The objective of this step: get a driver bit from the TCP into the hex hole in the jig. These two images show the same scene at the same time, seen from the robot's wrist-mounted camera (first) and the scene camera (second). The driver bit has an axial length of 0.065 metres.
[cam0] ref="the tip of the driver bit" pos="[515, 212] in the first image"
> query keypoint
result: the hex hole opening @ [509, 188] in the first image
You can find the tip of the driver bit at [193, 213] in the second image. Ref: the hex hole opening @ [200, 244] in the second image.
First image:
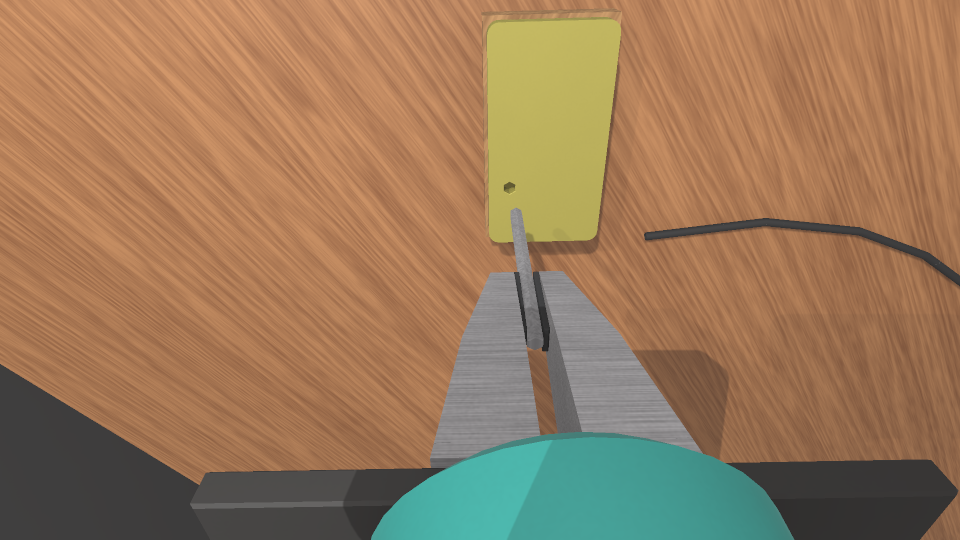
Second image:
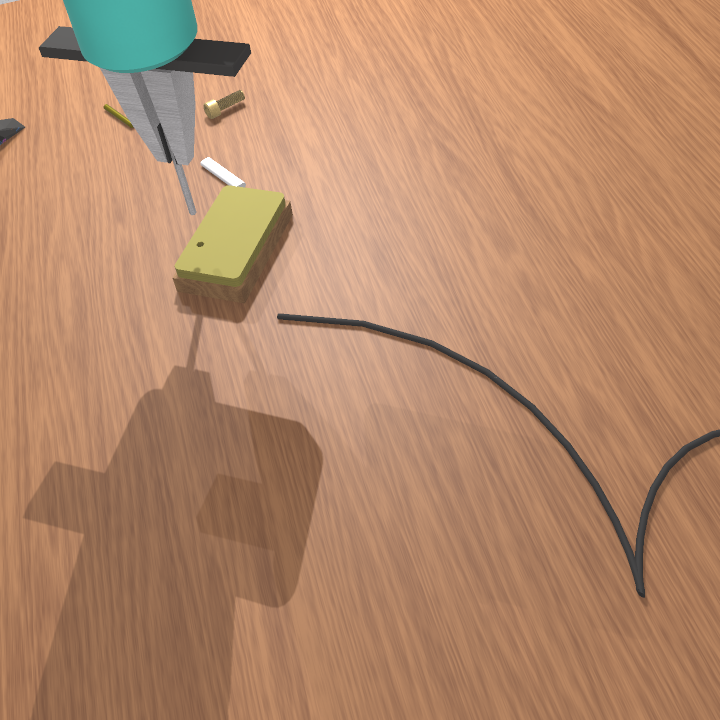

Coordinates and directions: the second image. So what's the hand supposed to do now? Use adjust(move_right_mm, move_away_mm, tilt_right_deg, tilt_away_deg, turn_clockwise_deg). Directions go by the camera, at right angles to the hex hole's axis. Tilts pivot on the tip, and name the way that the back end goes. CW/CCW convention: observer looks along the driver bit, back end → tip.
adjust(-1.2, -0.7, 1, 1, 0)
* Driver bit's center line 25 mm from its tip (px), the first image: [521, 252]
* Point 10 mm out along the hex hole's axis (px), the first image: [511, 199]
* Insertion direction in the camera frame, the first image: [0.00, -0.54, 0.84]
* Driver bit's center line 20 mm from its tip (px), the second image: [184, 186]
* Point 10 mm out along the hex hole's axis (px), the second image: [196, 231]
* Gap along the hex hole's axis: 23.5 mm
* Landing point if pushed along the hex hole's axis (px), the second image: [201, 243]
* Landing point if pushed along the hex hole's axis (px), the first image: [511, 185]
